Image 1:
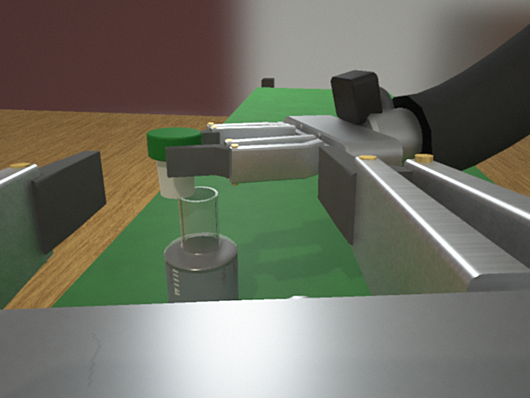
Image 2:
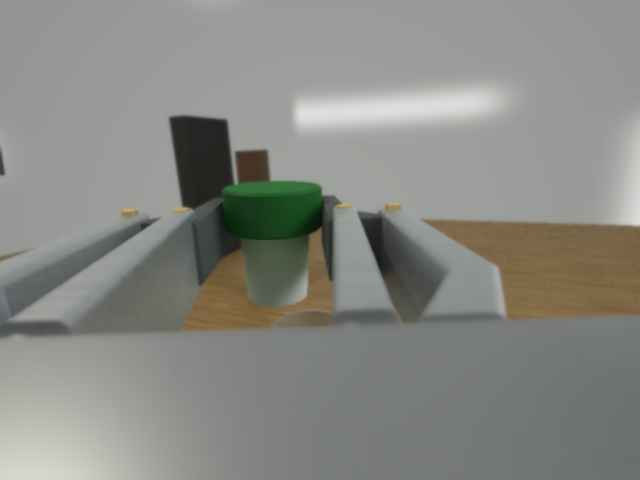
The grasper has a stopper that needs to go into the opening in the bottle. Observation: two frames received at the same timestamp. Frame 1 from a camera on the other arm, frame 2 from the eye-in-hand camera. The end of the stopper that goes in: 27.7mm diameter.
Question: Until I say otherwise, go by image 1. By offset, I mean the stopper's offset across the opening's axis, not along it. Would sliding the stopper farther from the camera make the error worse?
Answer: No
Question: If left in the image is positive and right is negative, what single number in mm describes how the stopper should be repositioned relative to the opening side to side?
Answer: -15.2 mm
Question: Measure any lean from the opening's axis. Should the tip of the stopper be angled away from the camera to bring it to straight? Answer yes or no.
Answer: yes
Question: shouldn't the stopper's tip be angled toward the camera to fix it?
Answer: no
